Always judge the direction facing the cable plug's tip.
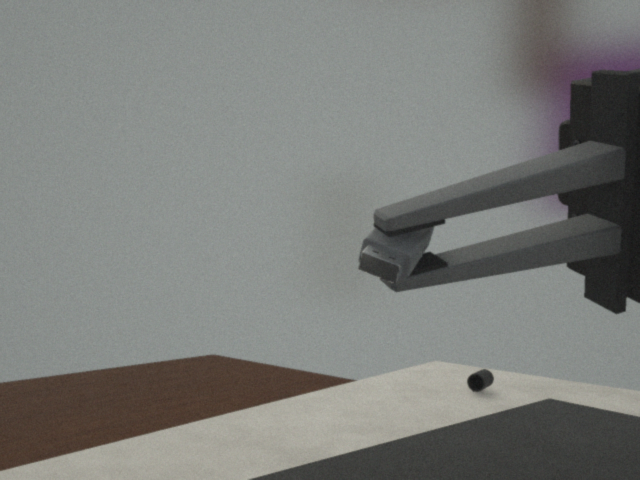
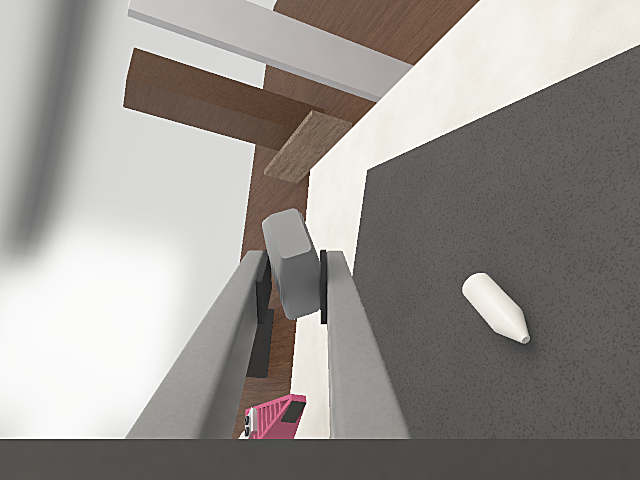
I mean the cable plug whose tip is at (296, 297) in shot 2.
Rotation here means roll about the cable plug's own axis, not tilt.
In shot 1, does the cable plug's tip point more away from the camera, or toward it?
toward
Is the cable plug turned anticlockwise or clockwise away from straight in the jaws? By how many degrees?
clockwise, 19°
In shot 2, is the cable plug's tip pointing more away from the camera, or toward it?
away
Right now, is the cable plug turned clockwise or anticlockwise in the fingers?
clockwise
